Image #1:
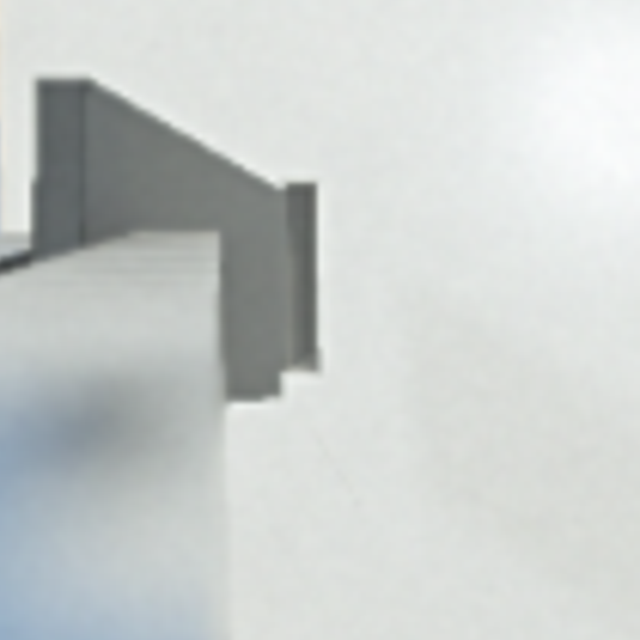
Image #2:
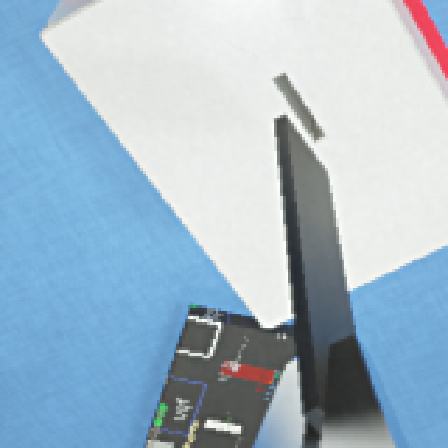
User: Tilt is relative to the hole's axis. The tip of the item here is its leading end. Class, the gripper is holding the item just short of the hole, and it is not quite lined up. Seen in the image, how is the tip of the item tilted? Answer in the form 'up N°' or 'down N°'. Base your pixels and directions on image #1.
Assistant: down 7.8°
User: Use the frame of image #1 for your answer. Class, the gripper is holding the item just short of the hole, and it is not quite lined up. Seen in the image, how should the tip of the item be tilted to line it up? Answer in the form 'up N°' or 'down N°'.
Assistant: up 7.8°
